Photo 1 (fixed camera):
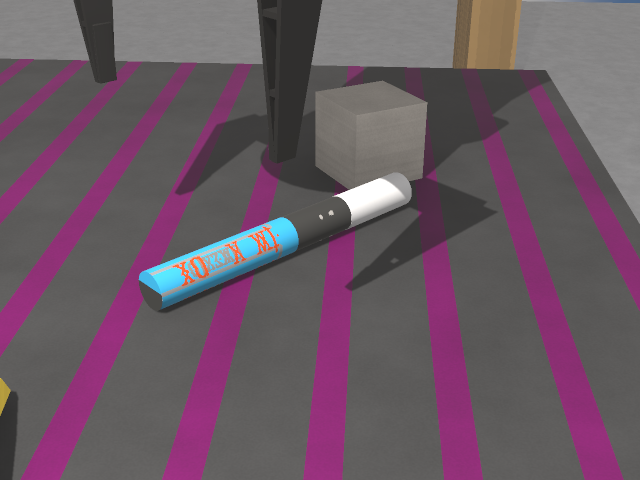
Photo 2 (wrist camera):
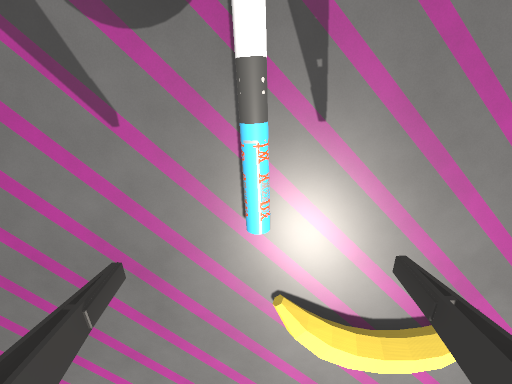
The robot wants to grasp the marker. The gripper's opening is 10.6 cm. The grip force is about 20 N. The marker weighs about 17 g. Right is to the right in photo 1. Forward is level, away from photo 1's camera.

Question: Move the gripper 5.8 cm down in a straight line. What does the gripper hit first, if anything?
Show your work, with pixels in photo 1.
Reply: Path of the gripper's tip: (183, 115) to (194, 257)
Height above the table: 7.3 cm to 1.5 cm
Nothing is in the way.
Answer: Nothing
